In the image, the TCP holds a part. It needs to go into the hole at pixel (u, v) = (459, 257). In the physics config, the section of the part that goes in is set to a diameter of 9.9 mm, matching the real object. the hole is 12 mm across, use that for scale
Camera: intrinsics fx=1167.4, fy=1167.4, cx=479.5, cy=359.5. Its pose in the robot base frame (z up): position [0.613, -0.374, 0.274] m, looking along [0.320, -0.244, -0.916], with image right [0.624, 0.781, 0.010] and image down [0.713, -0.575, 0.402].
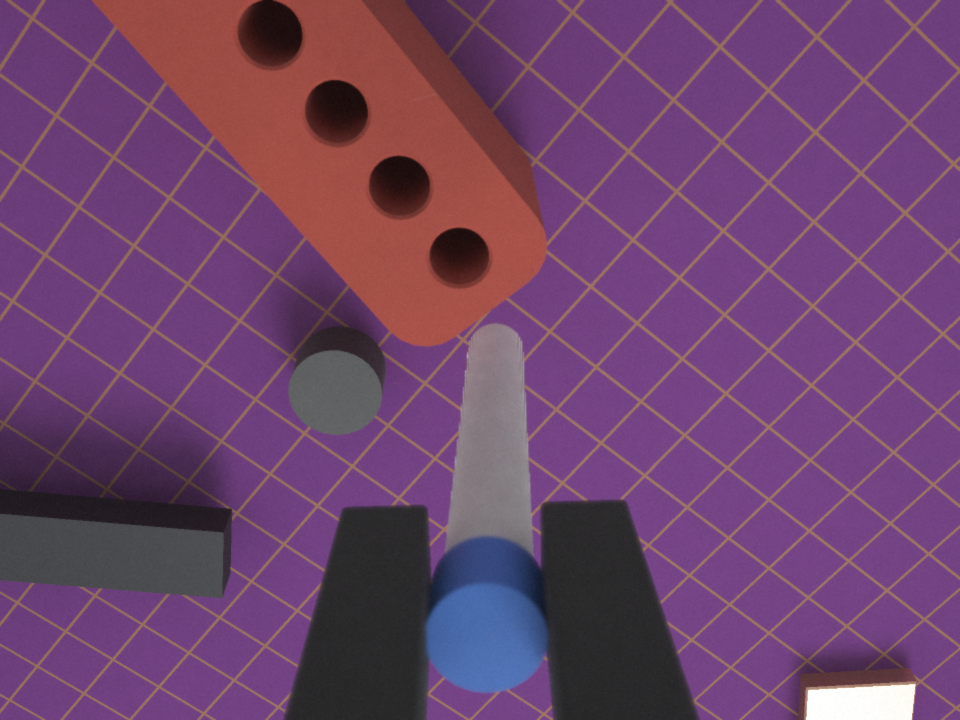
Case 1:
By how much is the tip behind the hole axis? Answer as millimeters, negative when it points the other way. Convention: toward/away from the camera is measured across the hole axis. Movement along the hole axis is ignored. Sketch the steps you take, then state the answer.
Tip at (495, 348), hole at (459, 257)
Gap along the axis ≈ 28.3 mm
Pushed straight in, it lands at (492, 293)
Its miss has a component of 37.0 px away from the viewer
Scale that way ≈ 4.7 px/mm
Offset = 37.0 / 4.7 = 7.9 mm
Final answer: +7.9
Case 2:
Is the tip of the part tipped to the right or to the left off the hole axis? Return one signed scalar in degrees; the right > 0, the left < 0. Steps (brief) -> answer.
Tip at (495, 348)
50 mm back along its center line: (492, 447)
If it were straight, that would be at (503, 488)
The difference has a component of 10.6 px to the left
At about 7.14 px/mm, that's 10.6 / 7.14 = 1.5 mm
Its back end leans asin(1.5 / 50) = 2° that way, so its tip points to the right
Final answer: +2
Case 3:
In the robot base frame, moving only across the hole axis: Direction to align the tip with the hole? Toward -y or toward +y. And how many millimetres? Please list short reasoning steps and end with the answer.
Move to the right ≈ -6.5 mm, along [0.61, 0.79, 0.00]
Move away from the viewer ≈ -7.9 mm, along [0.79, -0.61, 0.00]
y: -6.5 × 0.79 + -7.9 × -0.61 = -0.3 mm
Final answer: 0.3 mm -y
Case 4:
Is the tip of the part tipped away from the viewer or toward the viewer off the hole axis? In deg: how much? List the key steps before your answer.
Tip at (495, 348)
50 mm back along its center line: (492, 447)
If it were straight, that would be at (503, 488)
The difference has a component of 39.3 px toward the viewer
At about 6.27 px/mm, that's 39.3 / 6.27 = 6.3 mm
Its back end leans asin(6.3 / 50) = 7° that way, so its tip points away from the viewer
Final answer: 7° away
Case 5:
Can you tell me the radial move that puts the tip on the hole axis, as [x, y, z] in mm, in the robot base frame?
[-10.2, -0.4, 0.0]
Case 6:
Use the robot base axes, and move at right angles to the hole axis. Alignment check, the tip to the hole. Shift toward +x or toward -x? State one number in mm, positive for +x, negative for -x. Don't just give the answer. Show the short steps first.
Move to the right ≈ -6.5 mm, along [0.61, 0.79, 0.00]
Move away from the viewer ≈ -7.9 mm, along [0.79, -0.61, 0.00]
x: -6.5 × 0.61 + -7.9 × 0.79 = -10.2 mm
Final answer: -10.2
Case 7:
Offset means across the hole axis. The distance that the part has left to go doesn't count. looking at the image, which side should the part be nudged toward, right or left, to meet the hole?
left
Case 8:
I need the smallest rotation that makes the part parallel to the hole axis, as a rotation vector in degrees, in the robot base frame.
[3, 7, 0]
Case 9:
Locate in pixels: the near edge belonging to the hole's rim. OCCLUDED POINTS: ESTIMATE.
(458, 228)
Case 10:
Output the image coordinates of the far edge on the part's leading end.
(495, 372)
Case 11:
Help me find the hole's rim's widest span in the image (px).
60
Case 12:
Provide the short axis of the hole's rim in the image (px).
57
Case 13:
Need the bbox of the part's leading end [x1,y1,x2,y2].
[471, 324, 520, 372]
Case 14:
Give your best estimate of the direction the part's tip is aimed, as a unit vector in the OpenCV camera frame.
[0.02, -0.28, 0.96]
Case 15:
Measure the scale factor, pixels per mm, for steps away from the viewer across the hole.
4.8
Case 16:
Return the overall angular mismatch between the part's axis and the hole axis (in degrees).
7
